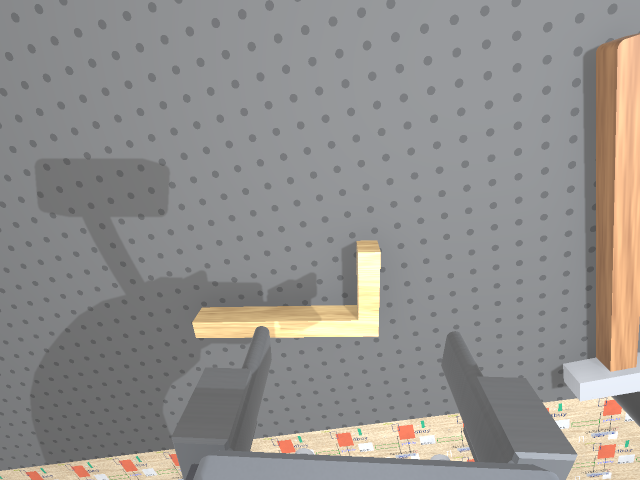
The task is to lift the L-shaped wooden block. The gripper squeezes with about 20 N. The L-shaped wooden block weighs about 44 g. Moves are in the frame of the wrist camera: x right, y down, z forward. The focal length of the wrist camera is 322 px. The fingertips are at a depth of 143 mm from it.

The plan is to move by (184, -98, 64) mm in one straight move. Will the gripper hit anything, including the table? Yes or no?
No

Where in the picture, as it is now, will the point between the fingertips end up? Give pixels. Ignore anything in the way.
(631, 161)

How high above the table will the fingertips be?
14 mm

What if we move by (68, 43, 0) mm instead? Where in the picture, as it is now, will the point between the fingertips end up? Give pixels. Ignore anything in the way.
(508, 444)

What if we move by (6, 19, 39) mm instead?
(359, 358)

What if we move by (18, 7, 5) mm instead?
(394, 359)

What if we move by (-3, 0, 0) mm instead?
(349, 347)
